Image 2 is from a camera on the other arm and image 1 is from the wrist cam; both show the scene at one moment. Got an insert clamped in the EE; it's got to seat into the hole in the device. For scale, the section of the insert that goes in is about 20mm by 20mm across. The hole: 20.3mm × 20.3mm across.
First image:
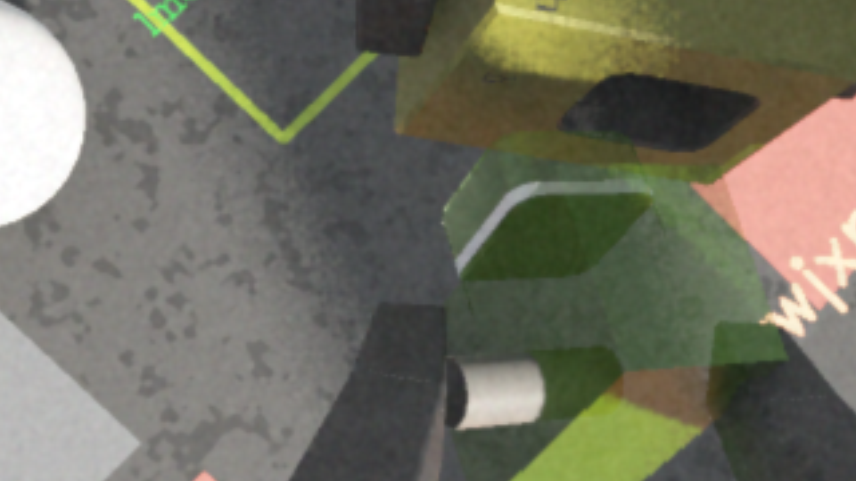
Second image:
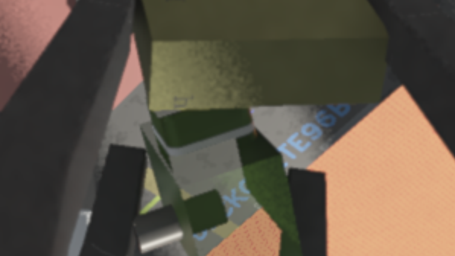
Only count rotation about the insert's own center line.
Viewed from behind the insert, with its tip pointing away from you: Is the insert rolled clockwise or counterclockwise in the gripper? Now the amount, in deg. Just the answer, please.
22 deg clockwise

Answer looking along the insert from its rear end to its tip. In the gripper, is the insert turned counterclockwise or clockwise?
clockwise

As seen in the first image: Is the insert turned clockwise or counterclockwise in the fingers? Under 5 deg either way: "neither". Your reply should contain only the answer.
clockwise
